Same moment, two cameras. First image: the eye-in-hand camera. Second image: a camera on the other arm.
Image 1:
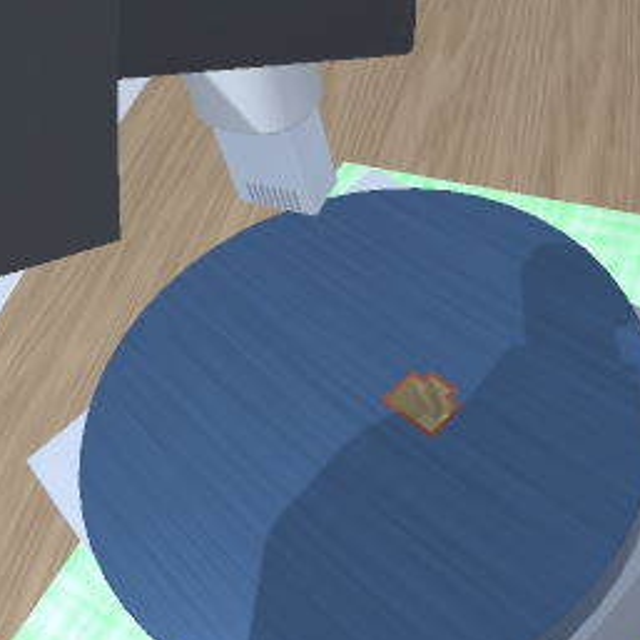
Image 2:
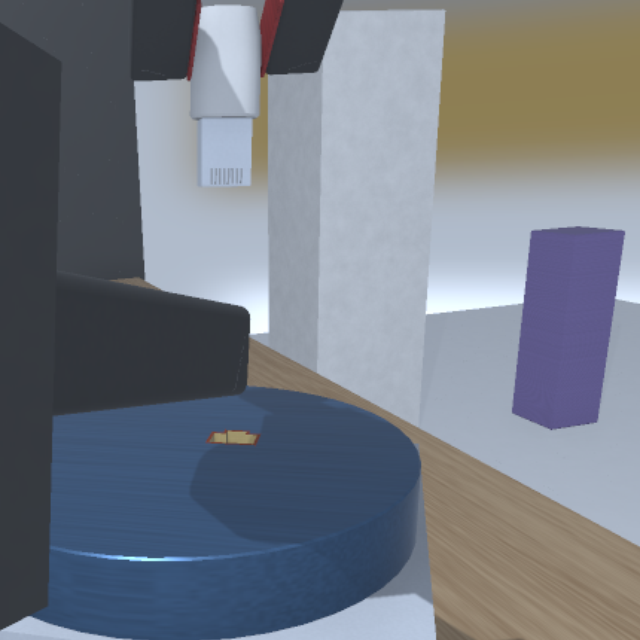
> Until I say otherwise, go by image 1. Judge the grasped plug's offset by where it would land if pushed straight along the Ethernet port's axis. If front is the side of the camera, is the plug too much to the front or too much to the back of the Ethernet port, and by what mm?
Too much to the front, 4 mm.
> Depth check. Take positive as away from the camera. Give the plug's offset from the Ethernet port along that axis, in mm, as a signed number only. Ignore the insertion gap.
-4
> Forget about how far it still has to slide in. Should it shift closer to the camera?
No
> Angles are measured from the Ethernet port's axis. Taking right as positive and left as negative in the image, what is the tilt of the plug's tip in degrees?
-3°
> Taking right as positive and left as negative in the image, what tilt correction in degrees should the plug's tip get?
3°
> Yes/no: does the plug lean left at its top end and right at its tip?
no
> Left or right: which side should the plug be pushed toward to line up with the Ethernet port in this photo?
right
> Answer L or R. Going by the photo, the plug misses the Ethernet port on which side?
L
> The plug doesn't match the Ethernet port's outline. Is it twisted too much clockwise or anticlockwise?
anticlockwise
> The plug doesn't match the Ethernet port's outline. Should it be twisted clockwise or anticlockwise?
clockwise
